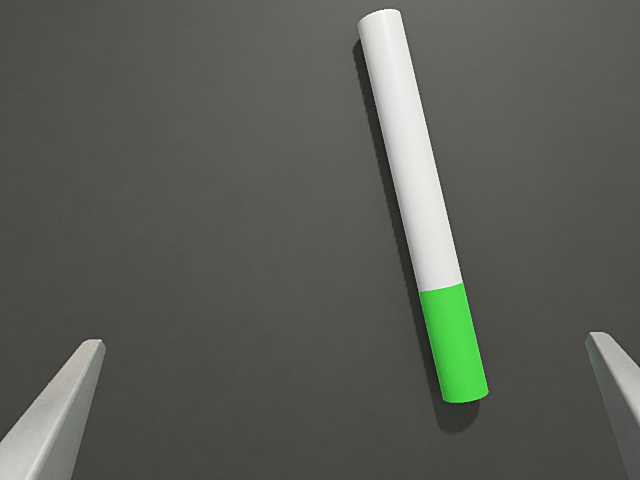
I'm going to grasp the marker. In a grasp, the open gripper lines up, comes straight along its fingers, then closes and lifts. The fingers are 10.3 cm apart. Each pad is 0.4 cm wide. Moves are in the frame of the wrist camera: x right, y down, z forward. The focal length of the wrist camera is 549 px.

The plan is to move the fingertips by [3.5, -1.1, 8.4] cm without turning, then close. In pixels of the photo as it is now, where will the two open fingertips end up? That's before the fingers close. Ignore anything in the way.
[288, 270] and [571, 265]

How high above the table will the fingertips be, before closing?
0.6 cm

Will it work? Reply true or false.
true

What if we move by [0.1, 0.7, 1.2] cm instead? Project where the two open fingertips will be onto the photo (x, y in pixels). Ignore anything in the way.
[126, 363] and [565, 357]
